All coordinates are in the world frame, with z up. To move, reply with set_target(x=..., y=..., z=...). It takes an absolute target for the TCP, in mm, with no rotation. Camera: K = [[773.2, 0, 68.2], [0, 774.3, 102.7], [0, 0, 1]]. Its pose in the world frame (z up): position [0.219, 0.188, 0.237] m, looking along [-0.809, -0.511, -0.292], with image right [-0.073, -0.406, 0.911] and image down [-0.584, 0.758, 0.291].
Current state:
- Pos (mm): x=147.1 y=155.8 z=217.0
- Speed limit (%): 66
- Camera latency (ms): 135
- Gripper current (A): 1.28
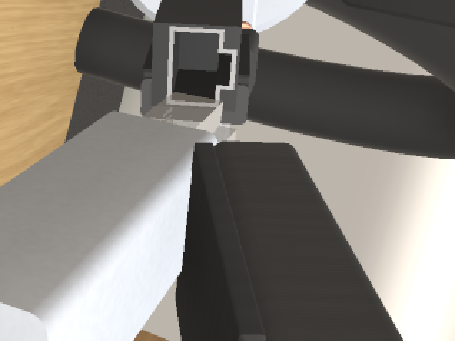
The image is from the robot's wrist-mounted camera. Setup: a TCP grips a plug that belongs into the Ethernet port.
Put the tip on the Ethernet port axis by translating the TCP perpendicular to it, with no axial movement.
set_target(x=146.5, y=156.5, z=215.6)
